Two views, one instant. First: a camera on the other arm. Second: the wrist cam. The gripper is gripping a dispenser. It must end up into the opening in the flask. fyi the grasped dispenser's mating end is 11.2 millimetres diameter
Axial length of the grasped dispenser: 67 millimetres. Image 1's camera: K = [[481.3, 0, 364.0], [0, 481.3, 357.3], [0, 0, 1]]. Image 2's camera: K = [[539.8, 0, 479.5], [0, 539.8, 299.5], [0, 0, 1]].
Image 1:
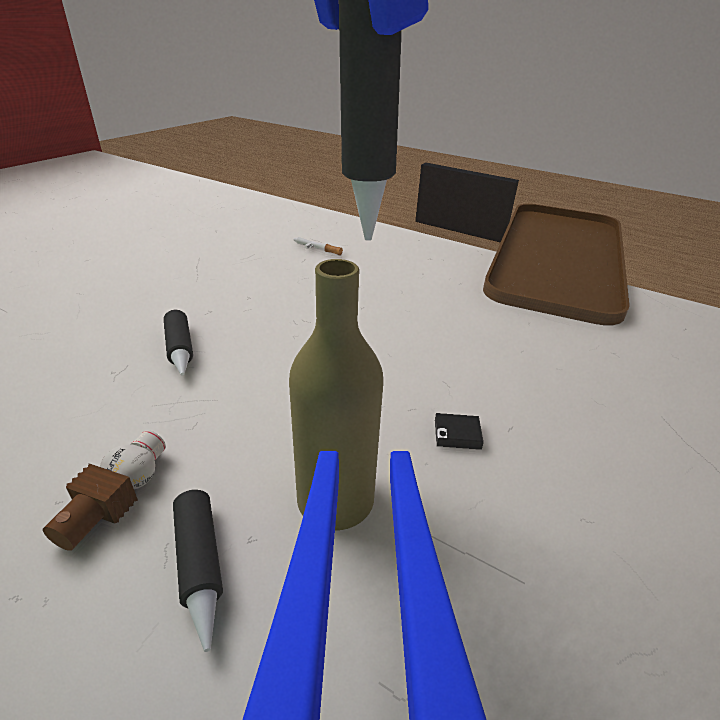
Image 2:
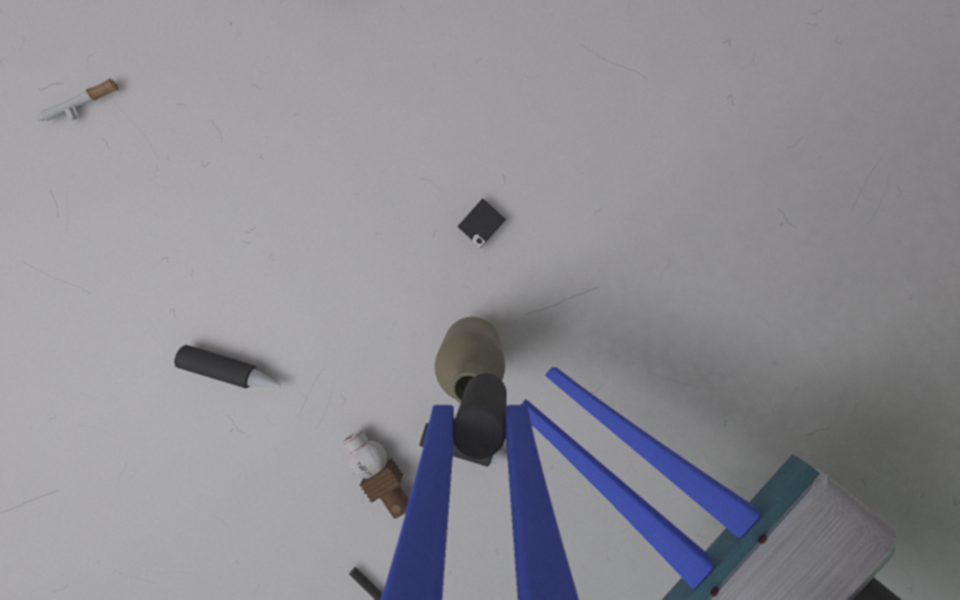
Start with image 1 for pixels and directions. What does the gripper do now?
Swing the dispenser's rear end 3° toward the camera, pivoting on its tip. Shift the dispenser 9.9 mm left and 3.4 mm away from the camera. Then push it straight in.
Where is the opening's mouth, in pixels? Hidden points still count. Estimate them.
[337, 267]
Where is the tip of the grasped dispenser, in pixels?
[368, 239]
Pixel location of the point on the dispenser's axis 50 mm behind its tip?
[370, 53]
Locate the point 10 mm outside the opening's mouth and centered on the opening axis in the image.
[337, 239]
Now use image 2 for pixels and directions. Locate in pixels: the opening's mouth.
[467, 388]
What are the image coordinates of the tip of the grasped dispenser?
[488, 381]
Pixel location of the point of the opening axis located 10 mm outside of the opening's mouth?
[467, 394]
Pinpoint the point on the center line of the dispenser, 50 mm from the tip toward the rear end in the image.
[481, 416]
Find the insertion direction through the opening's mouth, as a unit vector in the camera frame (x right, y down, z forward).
[0.00, -0.08, 1.00]
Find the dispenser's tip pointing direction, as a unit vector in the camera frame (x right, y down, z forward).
[0.06, -0.07, 1.00]
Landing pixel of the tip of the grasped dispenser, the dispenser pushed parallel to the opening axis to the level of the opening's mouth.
[487, 375]
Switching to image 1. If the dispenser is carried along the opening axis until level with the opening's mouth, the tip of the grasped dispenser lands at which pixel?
[366, 273]
